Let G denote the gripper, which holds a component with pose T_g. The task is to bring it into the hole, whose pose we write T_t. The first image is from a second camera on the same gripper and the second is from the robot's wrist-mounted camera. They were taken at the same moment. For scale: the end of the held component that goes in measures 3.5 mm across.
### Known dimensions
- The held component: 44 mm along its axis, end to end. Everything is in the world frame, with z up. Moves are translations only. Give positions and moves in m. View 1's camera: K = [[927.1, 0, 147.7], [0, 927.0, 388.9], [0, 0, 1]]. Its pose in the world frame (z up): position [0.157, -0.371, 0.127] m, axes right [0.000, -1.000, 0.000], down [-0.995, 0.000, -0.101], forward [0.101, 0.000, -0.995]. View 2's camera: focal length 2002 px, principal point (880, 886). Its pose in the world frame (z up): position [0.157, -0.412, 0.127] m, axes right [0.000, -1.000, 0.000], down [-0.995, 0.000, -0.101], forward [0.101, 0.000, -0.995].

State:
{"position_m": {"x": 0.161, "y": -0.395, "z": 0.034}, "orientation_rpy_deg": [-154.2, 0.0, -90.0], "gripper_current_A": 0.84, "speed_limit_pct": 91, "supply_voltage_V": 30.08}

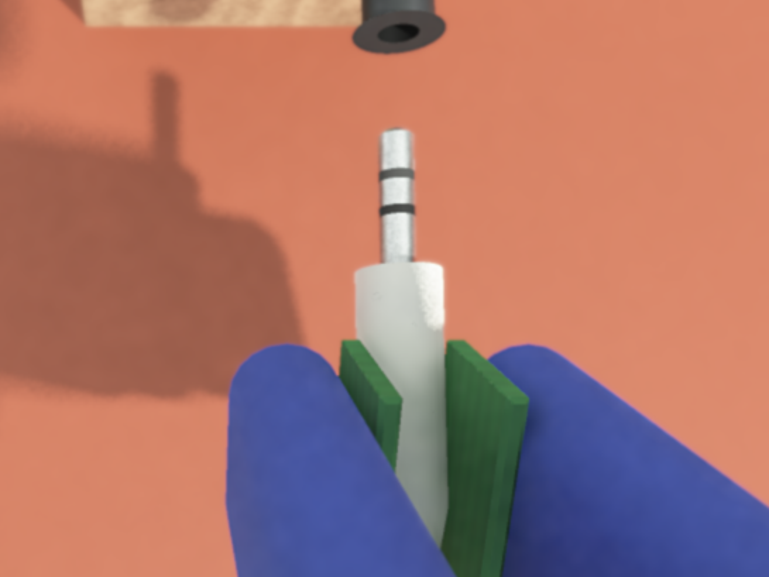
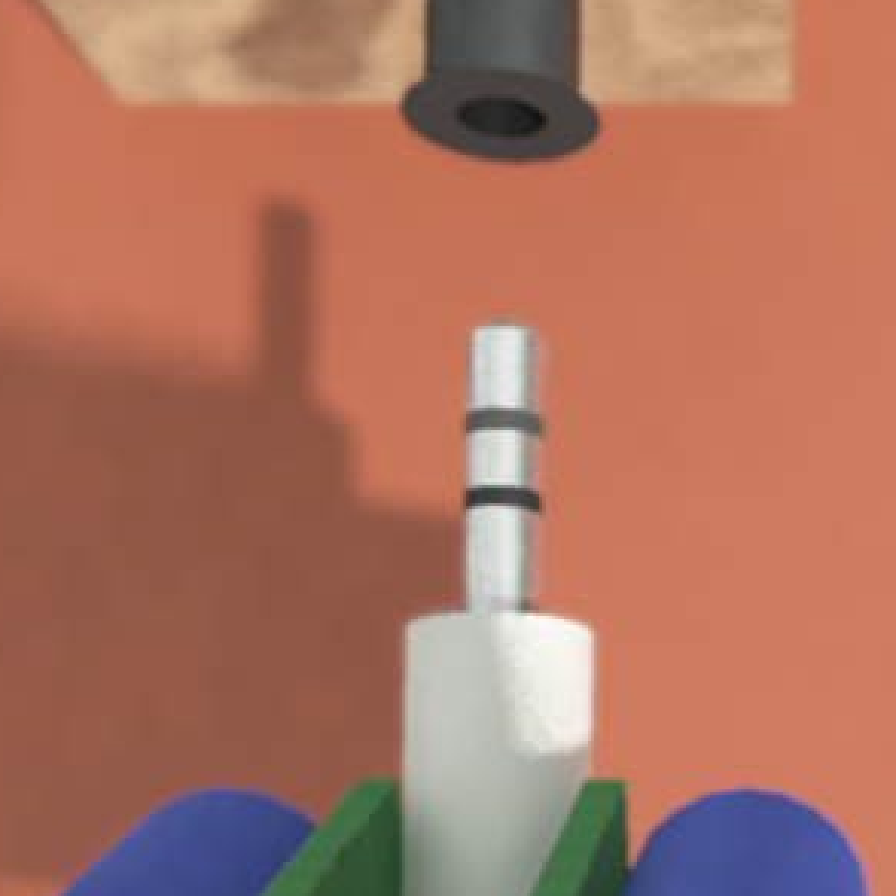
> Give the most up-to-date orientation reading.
[-154.2, 0.0, -90.0]
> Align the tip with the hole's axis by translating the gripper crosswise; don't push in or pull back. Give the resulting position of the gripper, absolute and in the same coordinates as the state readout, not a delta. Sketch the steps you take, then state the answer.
Now at {"x": 0.161, "y": -0.395, "z": 0.034}
Move by {"x": 0.000, "y": 0.000, "z": 0.002}
x: 0.161 + 0.000 = 0.161
y: -0.395 + 0.000 = -0.395
z: 0.034 + 0.002 = 0.036
Final answer: {"x": 0.161, "y": -0.395, "z": 0.036}
